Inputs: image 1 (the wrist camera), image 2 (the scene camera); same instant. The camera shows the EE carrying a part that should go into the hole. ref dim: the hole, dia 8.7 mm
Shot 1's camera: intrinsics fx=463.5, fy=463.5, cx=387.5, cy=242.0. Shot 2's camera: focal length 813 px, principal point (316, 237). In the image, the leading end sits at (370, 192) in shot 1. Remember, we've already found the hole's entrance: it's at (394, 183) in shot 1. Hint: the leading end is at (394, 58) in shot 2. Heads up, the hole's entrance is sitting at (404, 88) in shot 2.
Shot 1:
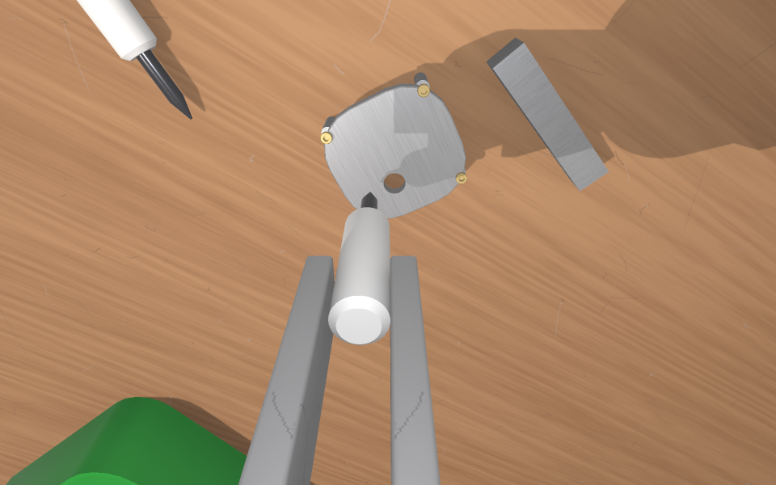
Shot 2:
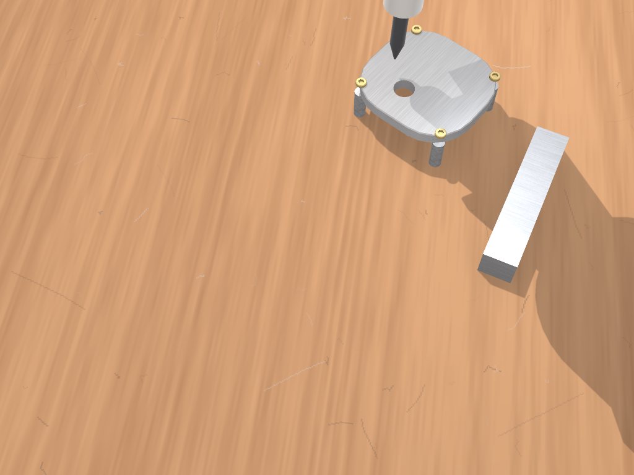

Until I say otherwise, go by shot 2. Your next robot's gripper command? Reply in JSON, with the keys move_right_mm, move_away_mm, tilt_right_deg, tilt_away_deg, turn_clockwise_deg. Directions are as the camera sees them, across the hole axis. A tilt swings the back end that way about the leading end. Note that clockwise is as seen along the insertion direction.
{"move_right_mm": 5.0, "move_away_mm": -7.7, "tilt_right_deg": -2, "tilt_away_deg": -1, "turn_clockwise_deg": 0}
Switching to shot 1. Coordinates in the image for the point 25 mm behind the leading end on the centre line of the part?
(367, 222)
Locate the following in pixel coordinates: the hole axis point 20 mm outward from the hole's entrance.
(395, 206)
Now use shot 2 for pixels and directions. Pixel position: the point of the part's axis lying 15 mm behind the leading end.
(398, 31)
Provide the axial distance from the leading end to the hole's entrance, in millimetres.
8.4
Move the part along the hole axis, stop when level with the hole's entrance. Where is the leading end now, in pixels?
(393, 72)
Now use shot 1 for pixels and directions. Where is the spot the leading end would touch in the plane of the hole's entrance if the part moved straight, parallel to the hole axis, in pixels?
(371, 183)
